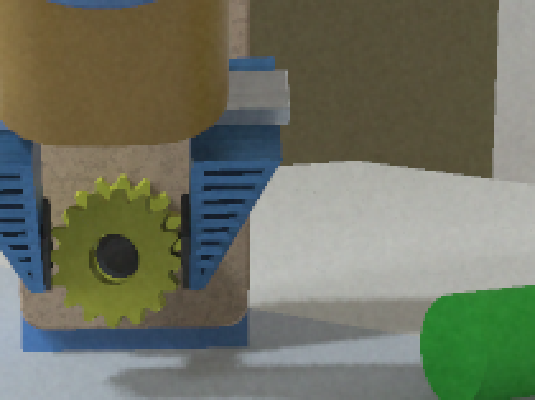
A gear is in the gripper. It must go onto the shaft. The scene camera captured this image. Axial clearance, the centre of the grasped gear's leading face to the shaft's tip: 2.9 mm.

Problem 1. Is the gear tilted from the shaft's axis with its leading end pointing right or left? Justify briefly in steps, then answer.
Leading end at (119, 256)
10 mm back along its center line: (114, 259)
If it were straight, that would be at (119, 261)
The difference has a component of 4.8 px left
At about 3.66 px/mm, that's 4.8 / 3.66 = 1.3 mm
Its tail end leans asin(1.3 / 10) = 7° that way, so its leading end points right
=> right
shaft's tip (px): (119, 255)
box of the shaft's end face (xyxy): [102, 238, 136, 272]
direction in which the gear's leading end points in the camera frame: [0.15, -0.24, 0.96]
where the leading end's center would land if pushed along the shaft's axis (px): (119, 255)
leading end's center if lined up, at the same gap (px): (119, 256)
